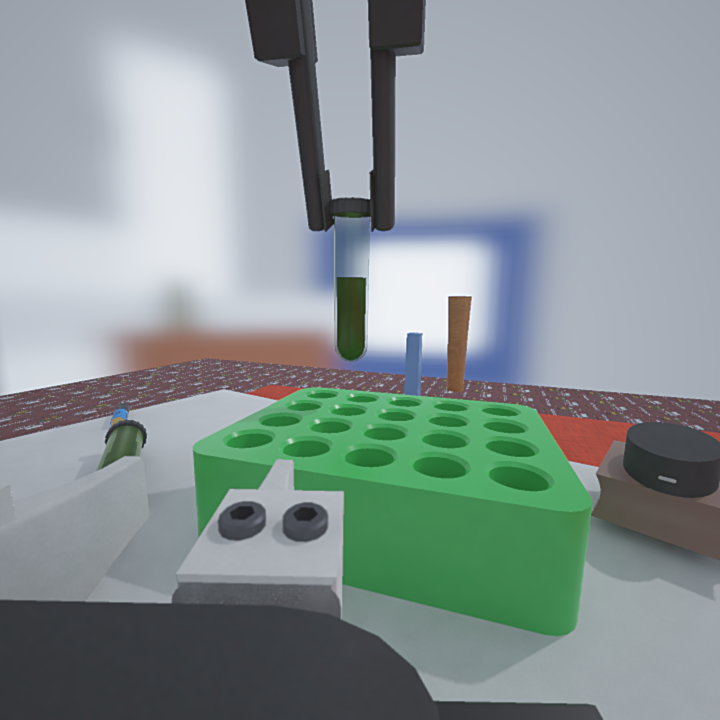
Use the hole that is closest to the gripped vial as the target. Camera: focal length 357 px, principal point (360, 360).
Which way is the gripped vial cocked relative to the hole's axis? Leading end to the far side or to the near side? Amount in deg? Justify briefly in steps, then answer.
If it were straight, the gripped vial would be seen about 81° from end-on
It's seen about 75° from end-on
Its upper end leans 81 - 75 = 6° to the near side, so its leading end points to the far side
So: far side, 6 deg
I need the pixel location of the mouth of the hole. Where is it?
(348, 409)
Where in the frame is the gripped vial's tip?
(350, 361)
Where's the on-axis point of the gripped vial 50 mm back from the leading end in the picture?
(351, 270)
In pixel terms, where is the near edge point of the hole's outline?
(348, 414)
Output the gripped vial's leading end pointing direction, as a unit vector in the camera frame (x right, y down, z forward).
[-0.01, 0.97, 0.25]
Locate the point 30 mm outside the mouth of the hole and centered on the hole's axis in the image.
(348, 357)
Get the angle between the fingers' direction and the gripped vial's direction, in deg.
20 deg
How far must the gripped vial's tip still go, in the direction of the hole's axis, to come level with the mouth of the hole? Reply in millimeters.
27.1 mm
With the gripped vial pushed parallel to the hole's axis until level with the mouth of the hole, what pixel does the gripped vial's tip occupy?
(350, 407)
